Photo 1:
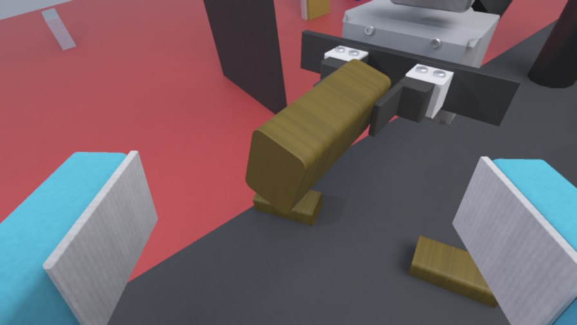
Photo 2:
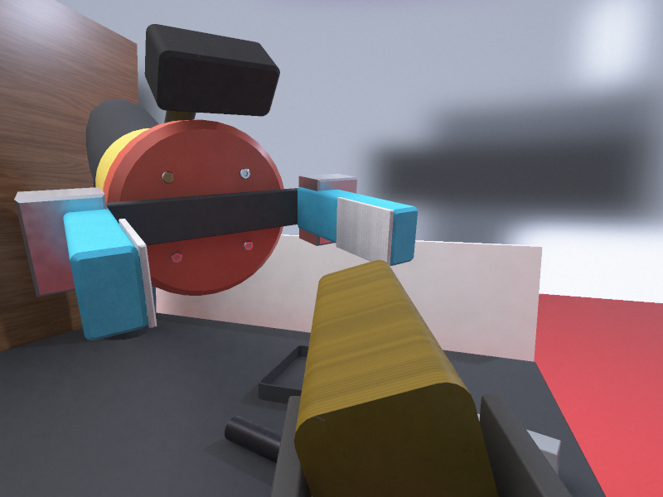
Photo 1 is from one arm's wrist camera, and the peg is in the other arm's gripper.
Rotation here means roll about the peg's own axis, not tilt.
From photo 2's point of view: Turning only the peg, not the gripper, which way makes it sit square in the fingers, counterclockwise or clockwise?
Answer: Clockwise
